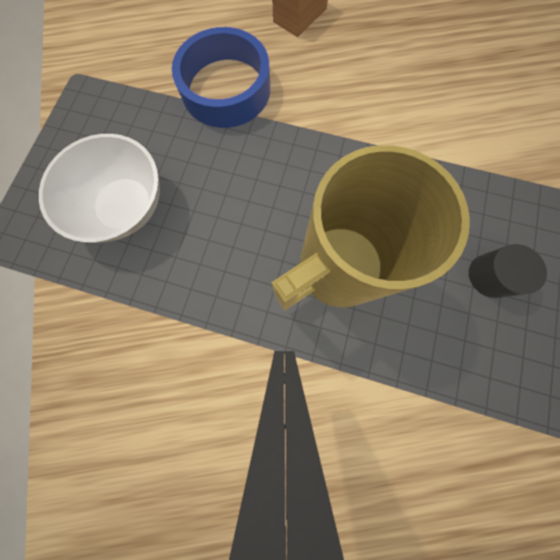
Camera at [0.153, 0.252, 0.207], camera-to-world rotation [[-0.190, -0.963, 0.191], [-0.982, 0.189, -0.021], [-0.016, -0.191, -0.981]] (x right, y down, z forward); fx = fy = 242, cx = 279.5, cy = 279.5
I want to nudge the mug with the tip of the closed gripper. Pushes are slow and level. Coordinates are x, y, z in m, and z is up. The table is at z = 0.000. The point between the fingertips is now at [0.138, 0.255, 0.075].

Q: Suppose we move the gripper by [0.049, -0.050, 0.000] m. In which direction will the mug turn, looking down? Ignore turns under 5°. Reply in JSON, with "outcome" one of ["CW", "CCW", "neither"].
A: {"outcome": "neither"}

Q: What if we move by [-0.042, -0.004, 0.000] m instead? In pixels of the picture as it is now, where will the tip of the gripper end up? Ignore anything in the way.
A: [308, 442]

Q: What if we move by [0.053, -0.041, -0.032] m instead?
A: [327, 262]

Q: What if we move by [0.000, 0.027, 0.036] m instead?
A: [213, 382]

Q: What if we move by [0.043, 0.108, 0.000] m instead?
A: [76, 314]
